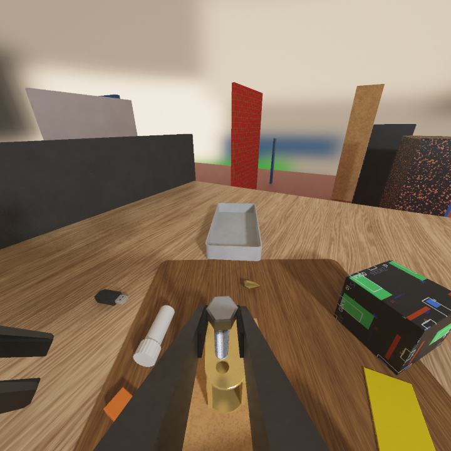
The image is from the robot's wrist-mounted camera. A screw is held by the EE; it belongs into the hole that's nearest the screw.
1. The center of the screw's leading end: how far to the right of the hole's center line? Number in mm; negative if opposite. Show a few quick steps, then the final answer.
Tip at (221, 352), hole at (222, 366)
Gap along the axis ≈ 18.5 mm
Pushed straight in, it lands at (221, 367)
Its miss has a component of 0.5 px to the left
Scale that way ≈ 1.31 px/mm
Offset = 0.5 / 1.31 = 0.4 mm
=> -0.4
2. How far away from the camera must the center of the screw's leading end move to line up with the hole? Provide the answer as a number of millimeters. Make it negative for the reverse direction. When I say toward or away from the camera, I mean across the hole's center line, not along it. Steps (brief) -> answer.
Tip at (221, 352), hole at (222, 366)
Gap along the axis ≈ 18.5 mm
Pushed straight in, it lands at (221, 367)
Its miss has a component of 1.0 px nearer to the camera
Scale that way ≈ 1.41 px/mm
Offset = 1.0 / 1.41 = 0.7 mm
=> 0.7
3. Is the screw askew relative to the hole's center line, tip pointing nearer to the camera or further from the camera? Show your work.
If it were straight, the screw would be seen about 32° from end-on
It's seen about 22° from end-on
Its upper end leans 32 - 22 = 10° nearer to the camera, so its tip points further from the camera
=> further
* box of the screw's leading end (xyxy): [215, 345, 228, 359]
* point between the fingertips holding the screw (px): (222, 314)
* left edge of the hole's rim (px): (215, 366)
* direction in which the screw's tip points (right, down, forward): [-0.02, 0.81, 0.58]
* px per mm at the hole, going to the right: 1.3
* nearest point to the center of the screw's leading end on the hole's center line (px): (222, 351)
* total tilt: 10°
